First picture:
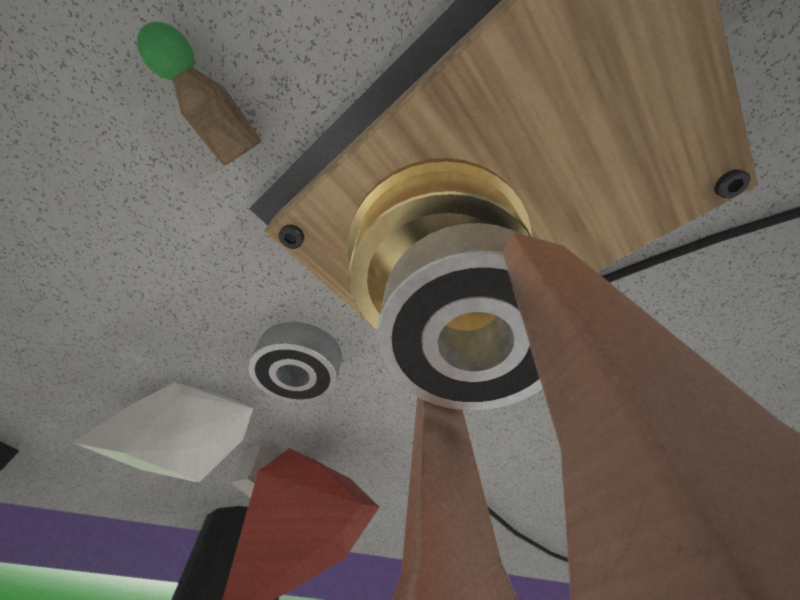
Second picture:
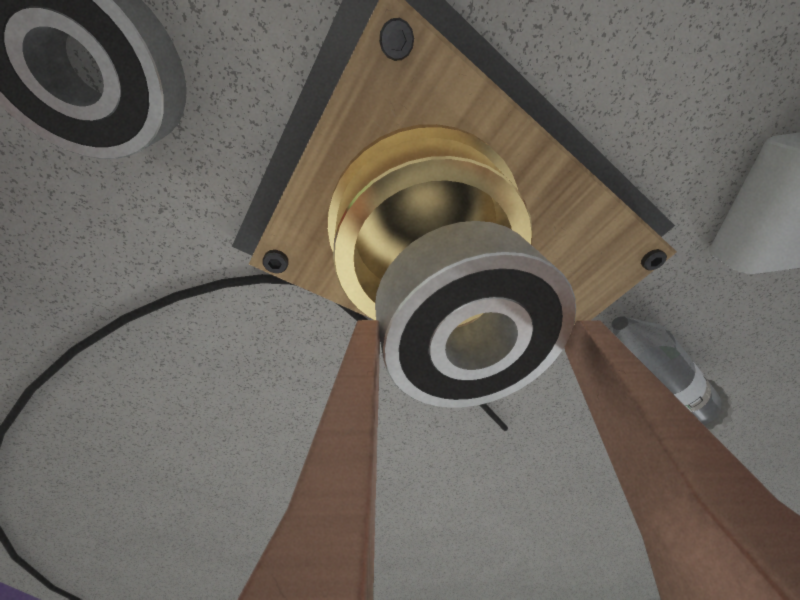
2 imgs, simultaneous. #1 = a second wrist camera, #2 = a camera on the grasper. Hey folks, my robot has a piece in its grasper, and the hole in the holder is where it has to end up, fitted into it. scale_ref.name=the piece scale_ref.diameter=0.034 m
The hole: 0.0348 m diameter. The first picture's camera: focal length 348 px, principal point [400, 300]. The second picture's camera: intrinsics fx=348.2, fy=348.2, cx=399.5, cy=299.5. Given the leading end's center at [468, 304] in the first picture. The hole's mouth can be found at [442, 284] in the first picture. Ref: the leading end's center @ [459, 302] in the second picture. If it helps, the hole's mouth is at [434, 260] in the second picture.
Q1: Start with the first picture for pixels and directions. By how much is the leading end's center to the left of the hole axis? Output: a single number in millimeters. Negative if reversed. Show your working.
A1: Leading end at [468, 304], hole at [442, 284]
Gap along the axis ≈ 10.8 mm
Pushed straight in, it lands at [461, 275]
Its miss has a component of 20.6 px to the right
Scale that way ≈ 4.43 px/mm
Offset = 20.6 / 4.43 = 4.7 mm
Answer: -4.7
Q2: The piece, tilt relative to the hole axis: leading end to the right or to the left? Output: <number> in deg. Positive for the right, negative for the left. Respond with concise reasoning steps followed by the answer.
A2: Leading end at [468, 304]
10 mm back along its center line: [473, 335]
If it were straight, that would be at [475, 339]
The difference has a component of 1.2 px to the left
At about 5.73 px/mm, that's 1.2 / 5.73 = 0.2 mm
Its tail end leans asin(0.2 / 10) = 1° that way, so its leading end points to the right
Answer: 1
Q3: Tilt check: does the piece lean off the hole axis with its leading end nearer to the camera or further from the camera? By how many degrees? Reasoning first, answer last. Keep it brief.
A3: If it were straight, the piece would be seen about 39° from end-on
It's seen about 33° from end-on
Its tail end leans 39 - 33 = 6° nearer to the camera, so its leading end points further from the camera
Answer: Further, 6°
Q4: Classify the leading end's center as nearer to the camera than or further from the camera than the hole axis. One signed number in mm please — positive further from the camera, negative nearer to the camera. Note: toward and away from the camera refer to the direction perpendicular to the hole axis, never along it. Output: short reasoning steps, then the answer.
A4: The first picture: leading end at [468, 304], hole at [442, 284]
The second picture: leading end at [459, 302], hole at [434, 260]
Let g be the gap along the axis, d the offset away from the first picture's camera, and s the offset to the right in the first picture
s ≈ 4.6 mm
In the first picture it looks 4.8 mm out along the axis: 0.57 g + 0.82 d - 0.04 s = 4.8
In the second picture it looks 2.4 mm across the axis (right is positive): -0.98 d + 0.19 s = 2.4
Solving: g = 11.0 mm, d = -1.6 mm
Answer: -1.6
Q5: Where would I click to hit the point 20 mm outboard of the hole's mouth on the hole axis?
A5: [450, 345]
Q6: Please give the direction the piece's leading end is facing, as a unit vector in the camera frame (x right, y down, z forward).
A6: [0.06, -0.52, 0.85]
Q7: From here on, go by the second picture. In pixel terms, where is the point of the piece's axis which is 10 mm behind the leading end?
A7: [477, 334]
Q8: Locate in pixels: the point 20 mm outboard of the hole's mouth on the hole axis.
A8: [453, 321]
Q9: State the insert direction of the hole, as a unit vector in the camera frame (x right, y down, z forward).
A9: [-0.09, -0.62, 0.78]
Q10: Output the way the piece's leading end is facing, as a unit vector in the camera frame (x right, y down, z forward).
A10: [-0.17, -0.56, 0.81]
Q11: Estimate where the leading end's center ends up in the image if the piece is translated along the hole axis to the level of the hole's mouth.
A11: [448, 272]
